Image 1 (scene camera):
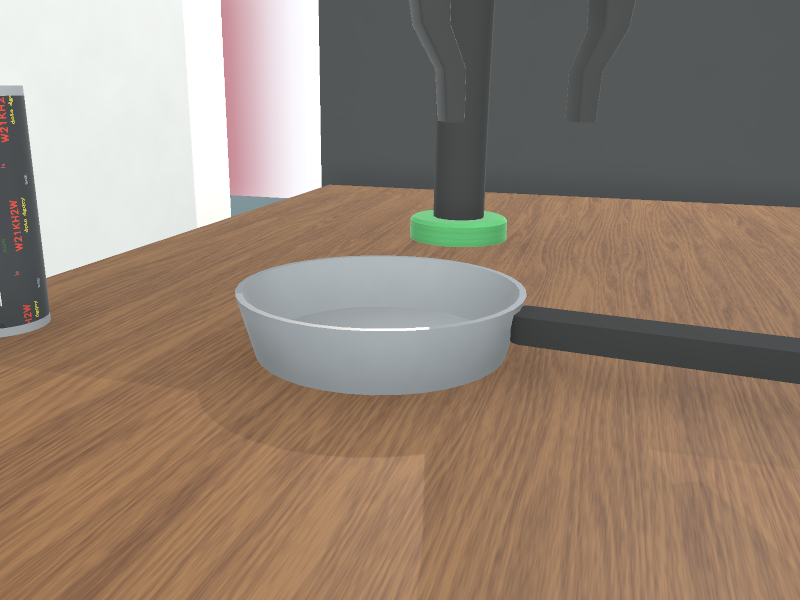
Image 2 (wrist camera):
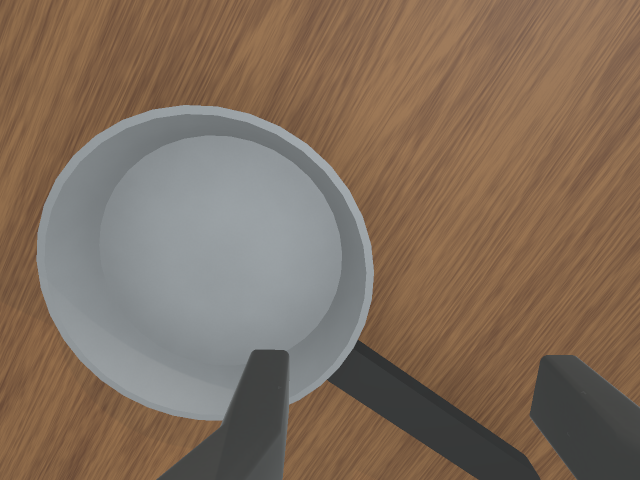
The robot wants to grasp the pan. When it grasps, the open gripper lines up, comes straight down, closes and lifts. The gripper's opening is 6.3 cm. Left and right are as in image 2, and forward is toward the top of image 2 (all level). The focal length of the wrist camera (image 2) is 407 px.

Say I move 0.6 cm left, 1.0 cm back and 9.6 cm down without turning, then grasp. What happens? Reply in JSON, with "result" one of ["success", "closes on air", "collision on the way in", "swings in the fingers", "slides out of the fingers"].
{"result": "swings in the fingers"}
